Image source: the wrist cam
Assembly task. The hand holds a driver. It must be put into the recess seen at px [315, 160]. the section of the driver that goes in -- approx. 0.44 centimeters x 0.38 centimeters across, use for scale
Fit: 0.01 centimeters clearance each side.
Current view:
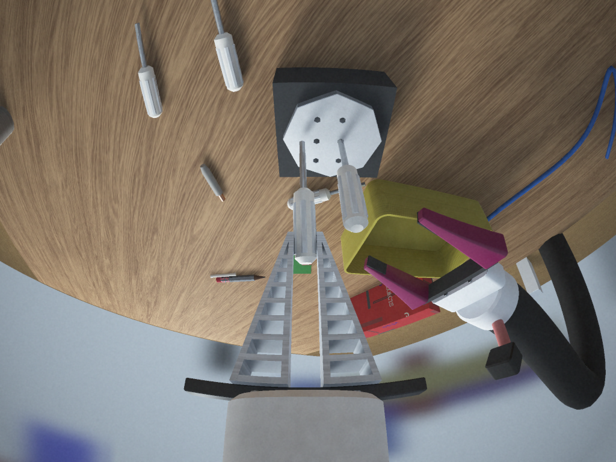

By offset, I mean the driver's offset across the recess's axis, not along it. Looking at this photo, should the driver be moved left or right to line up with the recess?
It should be moved right.
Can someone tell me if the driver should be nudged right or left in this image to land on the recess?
It should be nudged right.
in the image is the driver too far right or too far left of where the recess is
too far left
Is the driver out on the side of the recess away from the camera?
No
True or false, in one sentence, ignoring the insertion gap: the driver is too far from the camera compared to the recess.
False, it is not too far from the camera.
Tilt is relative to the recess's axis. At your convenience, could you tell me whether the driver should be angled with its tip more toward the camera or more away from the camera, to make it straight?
Away
